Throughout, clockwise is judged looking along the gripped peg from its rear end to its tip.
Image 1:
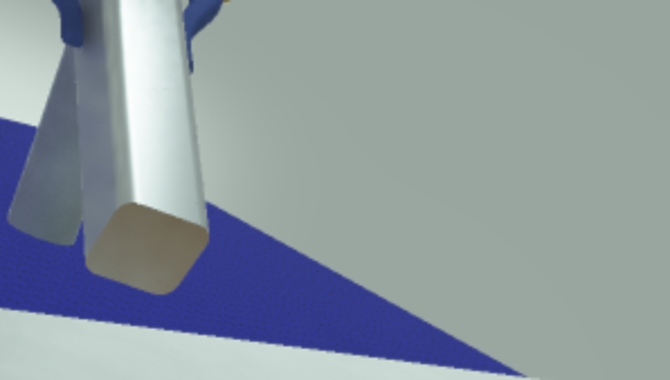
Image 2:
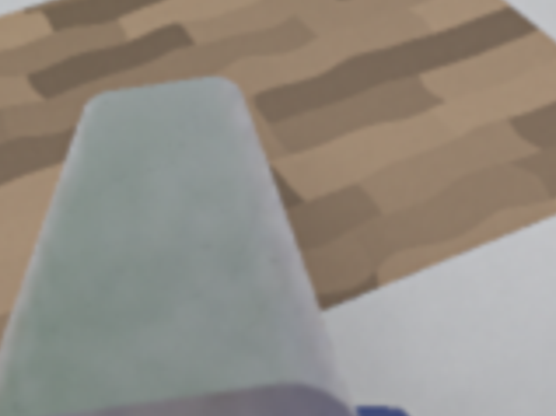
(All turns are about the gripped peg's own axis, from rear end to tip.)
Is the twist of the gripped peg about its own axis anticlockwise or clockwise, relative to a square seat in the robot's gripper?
anticlockwise

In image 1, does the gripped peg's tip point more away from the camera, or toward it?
toward

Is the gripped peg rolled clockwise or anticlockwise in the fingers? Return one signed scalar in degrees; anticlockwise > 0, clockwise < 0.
8
